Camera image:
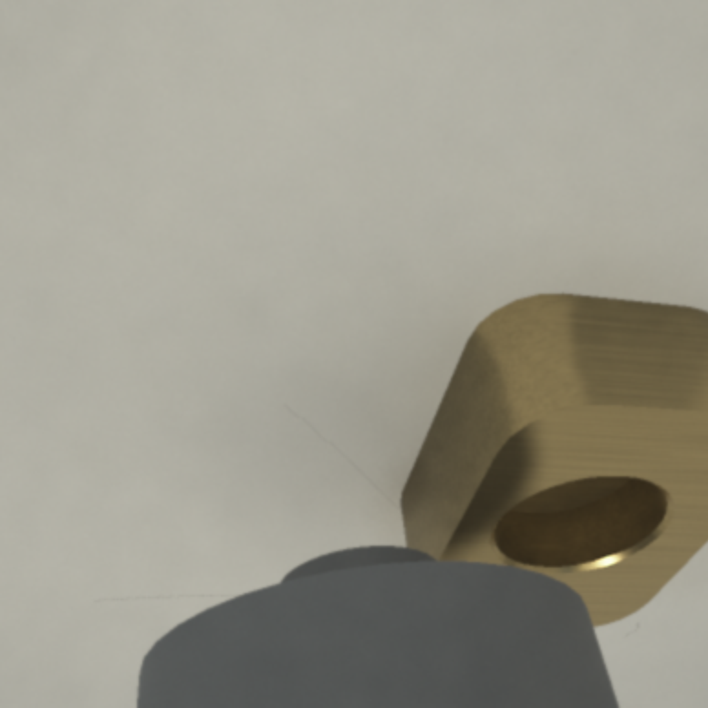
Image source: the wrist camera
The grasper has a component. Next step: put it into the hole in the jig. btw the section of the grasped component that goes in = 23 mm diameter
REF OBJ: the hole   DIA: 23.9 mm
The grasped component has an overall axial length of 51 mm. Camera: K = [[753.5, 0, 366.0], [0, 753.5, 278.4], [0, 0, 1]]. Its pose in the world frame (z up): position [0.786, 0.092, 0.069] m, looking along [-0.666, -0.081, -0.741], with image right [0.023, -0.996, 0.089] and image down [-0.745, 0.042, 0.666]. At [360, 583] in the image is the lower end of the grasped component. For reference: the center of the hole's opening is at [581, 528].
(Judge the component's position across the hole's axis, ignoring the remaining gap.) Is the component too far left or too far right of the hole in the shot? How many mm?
Left, 30.6 mm
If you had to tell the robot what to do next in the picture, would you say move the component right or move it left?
I'd say move it right.
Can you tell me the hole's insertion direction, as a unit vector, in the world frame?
[0.00, 0.00, -1.00]
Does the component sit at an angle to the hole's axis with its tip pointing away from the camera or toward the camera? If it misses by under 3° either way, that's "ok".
toward
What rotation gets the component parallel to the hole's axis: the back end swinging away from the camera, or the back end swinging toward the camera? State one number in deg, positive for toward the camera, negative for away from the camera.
4
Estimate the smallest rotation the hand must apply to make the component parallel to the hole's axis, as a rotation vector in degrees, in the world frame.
[-2, 4, 0]
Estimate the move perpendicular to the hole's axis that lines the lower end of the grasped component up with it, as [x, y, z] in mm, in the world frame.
[3.9, -30.5, 0.0]
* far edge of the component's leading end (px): [374, 612]
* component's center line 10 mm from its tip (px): [369, 663]
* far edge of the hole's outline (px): [581, 569]
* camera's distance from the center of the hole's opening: 11.2 cm
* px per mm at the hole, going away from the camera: 3.6
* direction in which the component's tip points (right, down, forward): [-0.12, -0.71, 0.69]
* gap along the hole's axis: 3.4 mm
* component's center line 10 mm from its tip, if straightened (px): [367, 661]
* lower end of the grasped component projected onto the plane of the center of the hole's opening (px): [358, 559]
